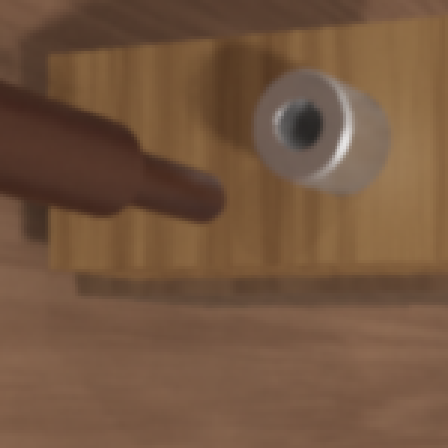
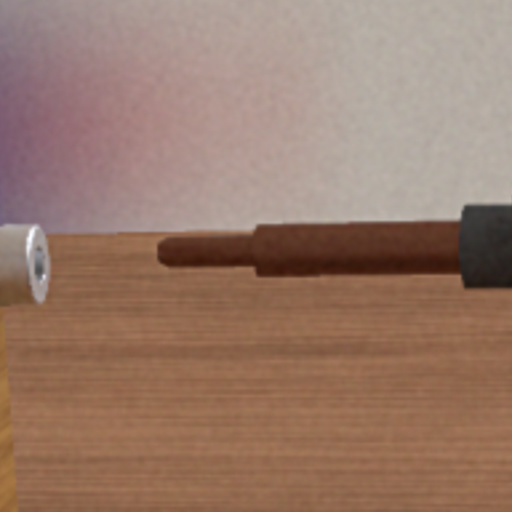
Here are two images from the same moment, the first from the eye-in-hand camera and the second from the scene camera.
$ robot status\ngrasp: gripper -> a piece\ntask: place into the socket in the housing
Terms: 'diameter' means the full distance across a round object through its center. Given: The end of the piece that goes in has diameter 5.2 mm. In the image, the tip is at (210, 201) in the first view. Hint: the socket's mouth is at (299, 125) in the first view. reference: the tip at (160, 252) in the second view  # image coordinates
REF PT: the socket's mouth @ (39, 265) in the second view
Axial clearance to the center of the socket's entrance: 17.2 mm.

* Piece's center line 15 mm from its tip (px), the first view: (113, 171)
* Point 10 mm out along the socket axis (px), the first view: (251, 106)
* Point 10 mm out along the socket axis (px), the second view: (100, 264)
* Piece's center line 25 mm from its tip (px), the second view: (312, 249)
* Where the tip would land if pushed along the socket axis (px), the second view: (56, 254)
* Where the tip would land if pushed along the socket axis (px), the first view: (297, 221)
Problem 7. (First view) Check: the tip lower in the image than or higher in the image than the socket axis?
Lower
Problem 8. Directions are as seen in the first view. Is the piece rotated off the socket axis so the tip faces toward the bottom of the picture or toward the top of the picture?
Down
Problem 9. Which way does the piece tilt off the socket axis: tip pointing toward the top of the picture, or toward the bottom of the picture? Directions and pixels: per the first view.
Down
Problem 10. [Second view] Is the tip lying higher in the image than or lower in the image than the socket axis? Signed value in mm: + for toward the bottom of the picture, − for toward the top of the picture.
-2
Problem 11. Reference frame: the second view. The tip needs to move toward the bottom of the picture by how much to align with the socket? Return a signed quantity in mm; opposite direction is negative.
2
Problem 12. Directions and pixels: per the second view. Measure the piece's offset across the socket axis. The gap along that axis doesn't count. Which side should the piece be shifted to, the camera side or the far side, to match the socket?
The camera side, 11 mm.
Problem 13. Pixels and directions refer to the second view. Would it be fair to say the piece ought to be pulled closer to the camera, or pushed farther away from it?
pulled
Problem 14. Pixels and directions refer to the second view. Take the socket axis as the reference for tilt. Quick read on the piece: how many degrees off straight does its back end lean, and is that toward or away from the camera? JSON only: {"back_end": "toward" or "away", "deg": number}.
{"back_end": "toward", "deg": 2}
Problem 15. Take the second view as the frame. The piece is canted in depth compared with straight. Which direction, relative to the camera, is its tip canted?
Away from the camera
